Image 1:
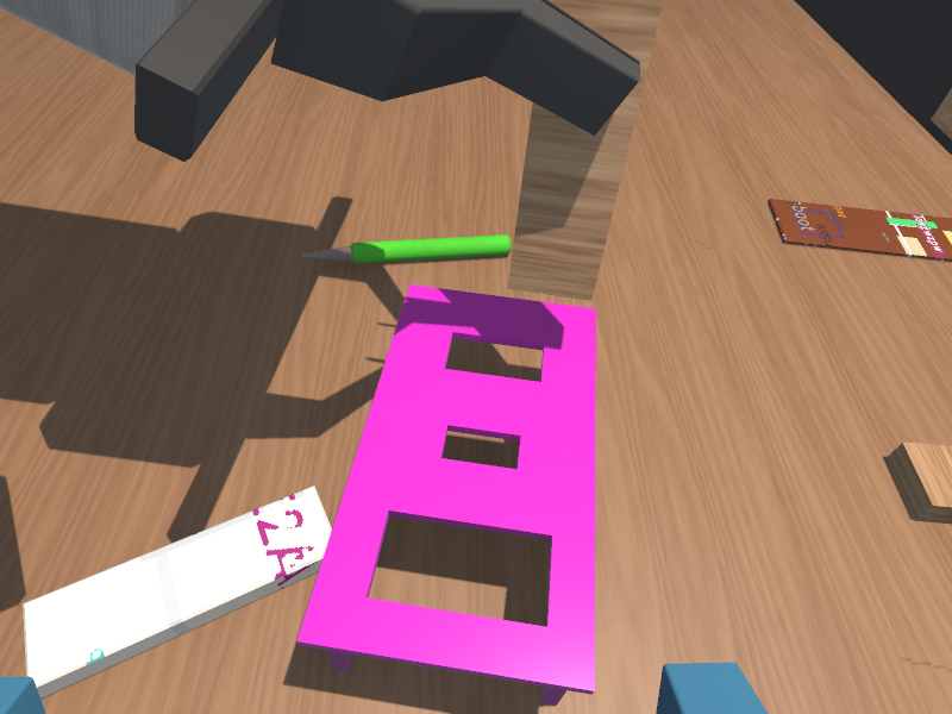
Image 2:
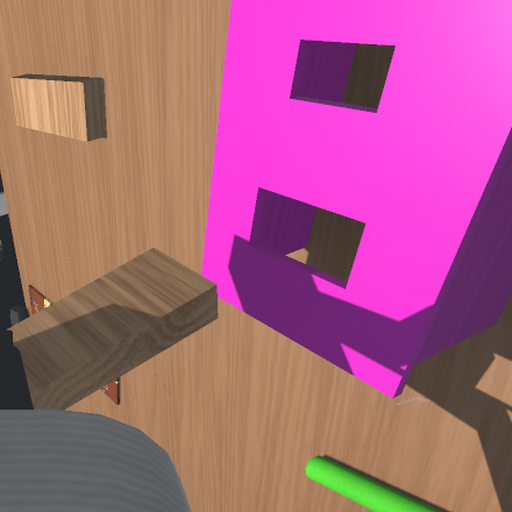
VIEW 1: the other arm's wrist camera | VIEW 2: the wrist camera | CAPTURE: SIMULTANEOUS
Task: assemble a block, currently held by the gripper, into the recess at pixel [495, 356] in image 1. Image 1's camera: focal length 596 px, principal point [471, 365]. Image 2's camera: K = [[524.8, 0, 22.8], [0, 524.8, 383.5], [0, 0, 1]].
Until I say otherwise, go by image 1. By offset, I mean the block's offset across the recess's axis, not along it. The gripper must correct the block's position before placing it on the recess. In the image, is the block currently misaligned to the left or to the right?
To the right
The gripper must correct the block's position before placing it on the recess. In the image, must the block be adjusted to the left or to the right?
To the left
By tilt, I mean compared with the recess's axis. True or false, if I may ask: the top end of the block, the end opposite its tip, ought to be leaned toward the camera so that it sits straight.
True
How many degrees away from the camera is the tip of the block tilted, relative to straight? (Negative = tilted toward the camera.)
-11°
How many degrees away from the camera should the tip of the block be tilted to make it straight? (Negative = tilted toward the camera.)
11°
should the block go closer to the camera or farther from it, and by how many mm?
closer to the camera, 8.7 mm
